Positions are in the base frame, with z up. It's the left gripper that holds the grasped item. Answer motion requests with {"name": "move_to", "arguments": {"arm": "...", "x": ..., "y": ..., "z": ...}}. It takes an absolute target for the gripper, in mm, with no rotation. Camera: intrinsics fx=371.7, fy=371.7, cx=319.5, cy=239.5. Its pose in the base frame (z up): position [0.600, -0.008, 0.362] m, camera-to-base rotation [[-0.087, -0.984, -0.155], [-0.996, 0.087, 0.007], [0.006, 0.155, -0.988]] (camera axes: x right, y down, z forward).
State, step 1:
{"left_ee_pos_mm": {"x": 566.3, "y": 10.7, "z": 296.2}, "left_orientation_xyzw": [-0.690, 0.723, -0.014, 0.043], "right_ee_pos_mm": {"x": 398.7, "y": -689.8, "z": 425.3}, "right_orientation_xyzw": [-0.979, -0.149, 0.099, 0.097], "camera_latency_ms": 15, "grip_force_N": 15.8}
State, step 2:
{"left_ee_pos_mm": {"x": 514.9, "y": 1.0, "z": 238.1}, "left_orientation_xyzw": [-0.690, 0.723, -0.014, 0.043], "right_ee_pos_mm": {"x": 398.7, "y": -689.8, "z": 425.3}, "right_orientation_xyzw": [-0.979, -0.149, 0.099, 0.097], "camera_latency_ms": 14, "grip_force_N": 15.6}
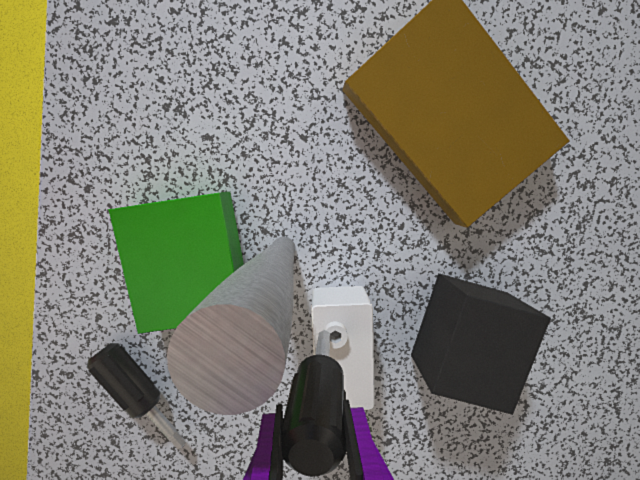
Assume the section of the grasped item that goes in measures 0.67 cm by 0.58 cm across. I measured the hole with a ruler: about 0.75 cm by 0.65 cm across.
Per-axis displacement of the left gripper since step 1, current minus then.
{"x": -51.4, "y": -9.7, "z": -58.1}
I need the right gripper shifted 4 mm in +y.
{"name": "move_to", "arguments": {"arm": "right", "x": 398.7, "y": -685.8, "z": 425.3}}
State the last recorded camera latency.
14 ms
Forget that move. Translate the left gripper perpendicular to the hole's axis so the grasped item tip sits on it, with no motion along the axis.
{"name": "move_to", "arguments": {"arm": "left", "x": 513.2, "y": -4.7, "z": 238.1}}
